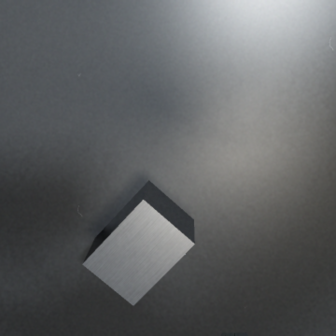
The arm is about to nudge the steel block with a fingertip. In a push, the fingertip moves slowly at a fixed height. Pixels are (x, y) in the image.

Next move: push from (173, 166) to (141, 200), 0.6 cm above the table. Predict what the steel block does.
It slides, and turns counterclockwise by about 25° (seen from above).
